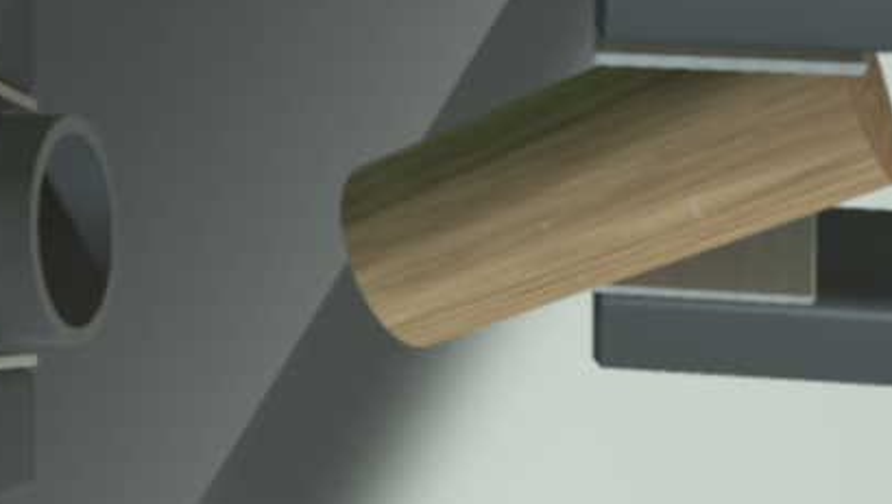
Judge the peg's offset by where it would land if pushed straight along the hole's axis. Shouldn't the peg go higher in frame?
Yes
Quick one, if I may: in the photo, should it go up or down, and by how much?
Up, 1.3 mm
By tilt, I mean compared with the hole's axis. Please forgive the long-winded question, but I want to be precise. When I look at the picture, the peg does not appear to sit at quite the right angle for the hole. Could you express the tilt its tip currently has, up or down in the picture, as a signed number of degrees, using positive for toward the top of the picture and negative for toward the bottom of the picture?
-20°
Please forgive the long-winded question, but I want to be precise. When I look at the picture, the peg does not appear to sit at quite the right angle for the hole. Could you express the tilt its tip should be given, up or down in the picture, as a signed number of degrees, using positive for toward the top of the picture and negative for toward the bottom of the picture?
+20°
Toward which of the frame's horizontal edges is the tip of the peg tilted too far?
Toward the bottom edge
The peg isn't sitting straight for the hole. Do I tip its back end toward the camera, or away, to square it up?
Away
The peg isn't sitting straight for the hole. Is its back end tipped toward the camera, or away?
Toward
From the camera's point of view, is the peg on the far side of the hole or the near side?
The far side
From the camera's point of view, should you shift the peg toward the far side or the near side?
The near side
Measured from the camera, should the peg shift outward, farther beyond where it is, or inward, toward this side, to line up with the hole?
Inward
